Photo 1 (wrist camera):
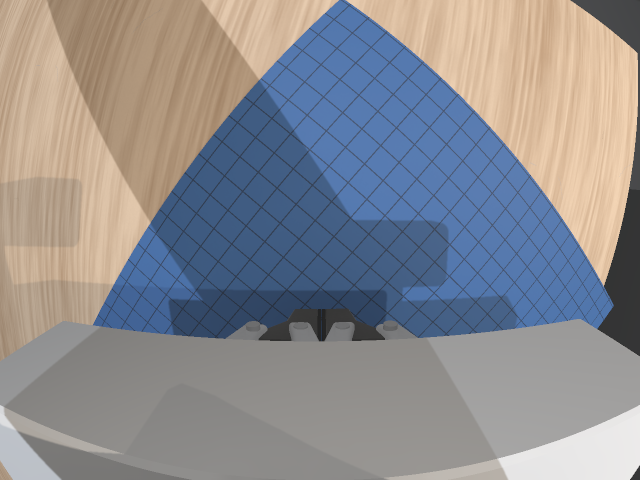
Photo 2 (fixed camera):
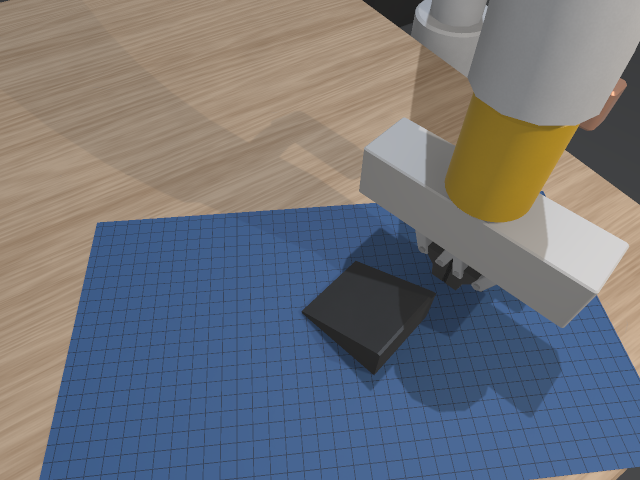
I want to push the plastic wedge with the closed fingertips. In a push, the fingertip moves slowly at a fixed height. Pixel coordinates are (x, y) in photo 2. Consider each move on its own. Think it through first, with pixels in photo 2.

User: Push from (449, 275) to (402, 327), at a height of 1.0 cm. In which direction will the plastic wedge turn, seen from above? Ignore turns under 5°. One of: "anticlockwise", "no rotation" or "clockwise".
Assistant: Center of mass: (375, 315)
Looking along the push, its line passes 1.8 cm left of the center of mass.
Pushing on the left turns it clockwise.
Answer: clockwise

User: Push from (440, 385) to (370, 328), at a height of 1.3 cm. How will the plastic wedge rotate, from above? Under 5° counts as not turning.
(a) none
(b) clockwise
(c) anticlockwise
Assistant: Center of mass: (375, 315)
Looking along the push, its line passes 1.0 cm left of the center of mass.
Pushing on the left turns it clockwise.
Answer: b
